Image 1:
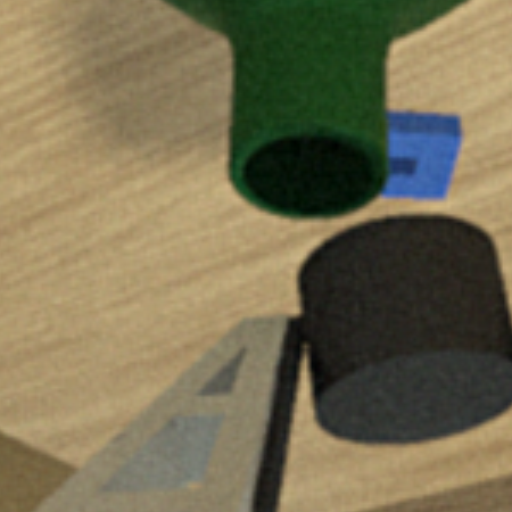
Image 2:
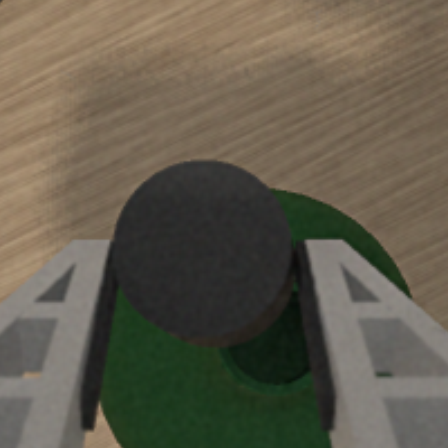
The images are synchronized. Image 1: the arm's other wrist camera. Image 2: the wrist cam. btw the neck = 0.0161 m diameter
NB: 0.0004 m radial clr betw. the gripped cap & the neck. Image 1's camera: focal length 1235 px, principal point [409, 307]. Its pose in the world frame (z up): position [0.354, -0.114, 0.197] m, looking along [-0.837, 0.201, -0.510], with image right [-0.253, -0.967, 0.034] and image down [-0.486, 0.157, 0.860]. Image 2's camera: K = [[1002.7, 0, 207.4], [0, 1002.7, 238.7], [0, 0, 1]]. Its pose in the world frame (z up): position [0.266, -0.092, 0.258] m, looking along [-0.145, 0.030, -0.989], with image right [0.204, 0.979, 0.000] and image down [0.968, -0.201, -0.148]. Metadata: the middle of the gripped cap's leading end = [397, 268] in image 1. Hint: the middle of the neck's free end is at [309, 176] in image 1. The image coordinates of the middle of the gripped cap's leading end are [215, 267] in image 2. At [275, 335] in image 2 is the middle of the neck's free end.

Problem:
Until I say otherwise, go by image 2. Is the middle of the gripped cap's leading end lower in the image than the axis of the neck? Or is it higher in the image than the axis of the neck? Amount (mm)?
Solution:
higher, 8.4 mm
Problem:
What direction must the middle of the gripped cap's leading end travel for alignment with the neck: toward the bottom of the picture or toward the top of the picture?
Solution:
down
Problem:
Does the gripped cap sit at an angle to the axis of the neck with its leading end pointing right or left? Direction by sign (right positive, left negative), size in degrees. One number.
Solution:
7
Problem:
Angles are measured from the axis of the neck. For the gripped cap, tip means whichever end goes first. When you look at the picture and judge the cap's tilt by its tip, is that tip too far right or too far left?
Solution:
The tip is too far right.
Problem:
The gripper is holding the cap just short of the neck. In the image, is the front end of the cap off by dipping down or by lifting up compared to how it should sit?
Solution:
down
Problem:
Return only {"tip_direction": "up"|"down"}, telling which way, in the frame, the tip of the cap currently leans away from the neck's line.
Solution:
{"tip_direction": "down"}
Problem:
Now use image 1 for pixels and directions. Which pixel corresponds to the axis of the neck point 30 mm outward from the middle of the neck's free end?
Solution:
[306, 456]
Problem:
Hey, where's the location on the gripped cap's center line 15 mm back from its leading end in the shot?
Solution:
[420, 400]
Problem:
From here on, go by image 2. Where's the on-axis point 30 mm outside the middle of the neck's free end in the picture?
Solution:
[294, 320]
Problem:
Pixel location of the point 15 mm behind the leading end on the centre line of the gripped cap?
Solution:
[200, 247]
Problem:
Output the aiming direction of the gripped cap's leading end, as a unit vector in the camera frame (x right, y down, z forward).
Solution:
[0.12, 0.18, 0.98]
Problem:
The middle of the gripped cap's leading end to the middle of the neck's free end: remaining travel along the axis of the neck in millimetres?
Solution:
6.0 mm
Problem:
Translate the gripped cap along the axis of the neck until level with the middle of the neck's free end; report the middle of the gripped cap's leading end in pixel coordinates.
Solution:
[215, 272]
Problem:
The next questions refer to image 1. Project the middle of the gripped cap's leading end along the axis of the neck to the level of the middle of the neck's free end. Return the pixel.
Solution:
[395, 220]
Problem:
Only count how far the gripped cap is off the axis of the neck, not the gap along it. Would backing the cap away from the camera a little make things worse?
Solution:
Yes
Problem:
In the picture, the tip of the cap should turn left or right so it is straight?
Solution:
right
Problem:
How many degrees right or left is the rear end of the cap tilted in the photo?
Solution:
7° right.
